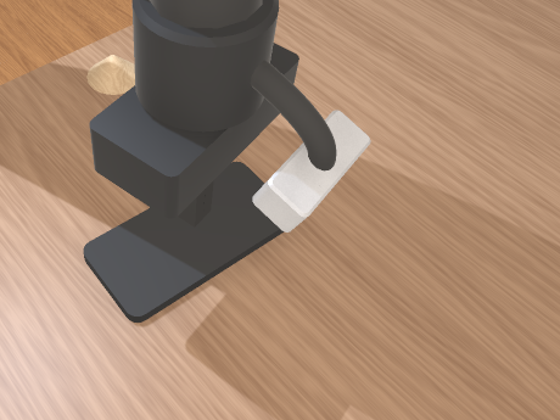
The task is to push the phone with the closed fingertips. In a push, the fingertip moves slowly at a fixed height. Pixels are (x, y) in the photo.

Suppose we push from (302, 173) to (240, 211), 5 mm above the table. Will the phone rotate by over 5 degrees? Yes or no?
No
